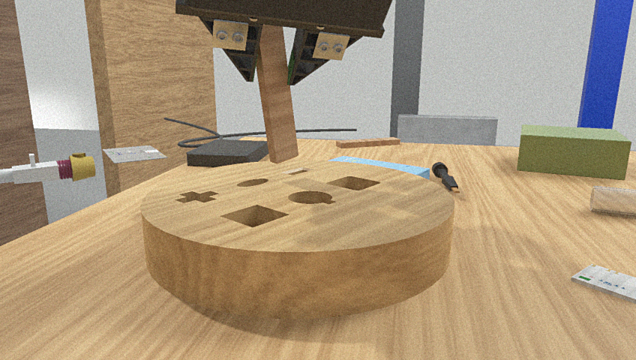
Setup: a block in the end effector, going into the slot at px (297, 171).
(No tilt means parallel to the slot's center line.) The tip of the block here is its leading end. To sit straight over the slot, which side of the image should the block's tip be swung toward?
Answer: Left

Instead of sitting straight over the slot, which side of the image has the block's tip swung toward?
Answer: Right

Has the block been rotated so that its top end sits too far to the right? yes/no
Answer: no

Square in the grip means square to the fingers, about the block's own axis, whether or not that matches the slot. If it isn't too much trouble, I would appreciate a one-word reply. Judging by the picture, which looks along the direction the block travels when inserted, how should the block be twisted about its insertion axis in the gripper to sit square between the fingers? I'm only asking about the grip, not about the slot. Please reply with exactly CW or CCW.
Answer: CW

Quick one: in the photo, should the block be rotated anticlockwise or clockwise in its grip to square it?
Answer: It should be rotated clockwise in its grip.

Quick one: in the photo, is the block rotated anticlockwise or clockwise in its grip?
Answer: It's rotated anticlockwise in its grip.

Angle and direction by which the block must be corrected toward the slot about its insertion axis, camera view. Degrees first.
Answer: 7.3° counterclockwise

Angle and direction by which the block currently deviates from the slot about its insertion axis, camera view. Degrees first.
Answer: 7.3° clockwise

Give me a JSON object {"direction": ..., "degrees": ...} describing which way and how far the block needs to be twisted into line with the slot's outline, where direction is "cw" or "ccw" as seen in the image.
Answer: {"direction": "ccw", "degrees": 7.3}

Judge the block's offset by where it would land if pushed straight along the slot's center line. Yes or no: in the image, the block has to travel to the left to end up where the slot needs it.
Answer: No

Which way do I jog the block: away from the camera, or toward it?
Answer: away

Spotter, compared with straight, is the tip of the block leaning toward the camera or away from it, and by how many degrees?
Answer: Away from the camera, 6.6°

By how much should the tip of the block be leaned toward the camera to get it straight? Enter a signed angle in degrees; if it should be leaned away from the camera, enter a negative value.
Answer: 6.6°
